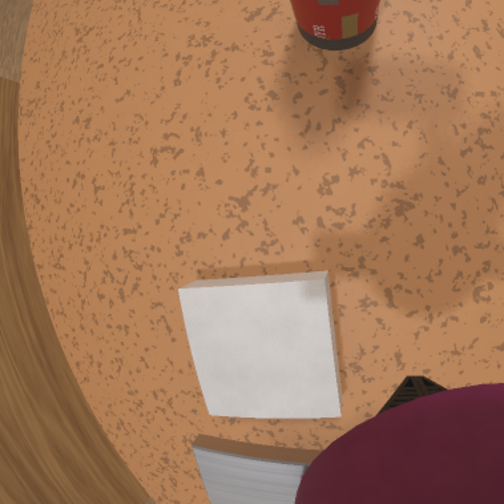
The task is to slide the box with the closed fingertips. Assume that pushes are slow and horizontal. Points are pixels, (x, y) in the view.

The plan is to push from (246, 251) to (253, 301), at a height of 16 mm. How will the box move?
It slides along with almost no turn.
